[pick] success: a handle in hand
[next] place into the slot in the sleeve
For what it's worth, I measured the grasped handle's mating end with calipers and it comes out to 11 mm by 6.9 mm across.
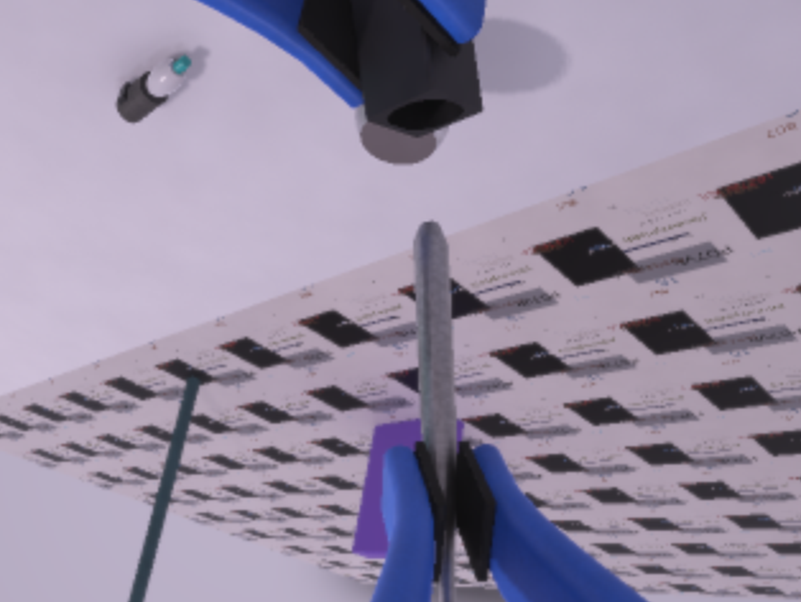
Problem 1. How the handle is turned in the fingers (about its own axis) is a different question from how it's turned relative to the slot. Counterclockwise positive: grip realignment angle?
-20°
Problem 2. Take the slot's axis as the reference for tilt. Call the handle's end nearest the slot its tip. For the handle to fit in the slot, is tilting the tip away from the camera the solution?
No
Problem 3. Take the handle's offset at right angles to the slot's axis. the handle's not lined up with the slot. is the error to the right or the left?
to the left
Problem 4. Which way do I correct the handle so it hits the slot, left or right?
right
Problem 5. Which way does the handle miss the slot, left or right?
left
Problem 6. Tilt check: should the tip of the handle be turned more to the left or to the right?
left
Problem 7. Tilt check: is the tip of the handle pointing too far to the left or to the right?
right
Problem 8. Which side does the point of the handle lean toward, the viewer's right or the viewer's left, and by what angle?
The viewer's right, 5°
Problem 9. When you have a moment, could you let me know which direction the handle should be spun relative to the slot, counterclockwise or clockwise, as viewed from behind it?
Counterclockwise
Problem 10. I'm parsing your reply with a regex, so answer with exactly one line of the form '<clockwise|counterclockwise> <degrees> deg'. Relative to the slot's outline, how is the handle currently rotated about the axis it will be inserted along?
clockwise 22 deg
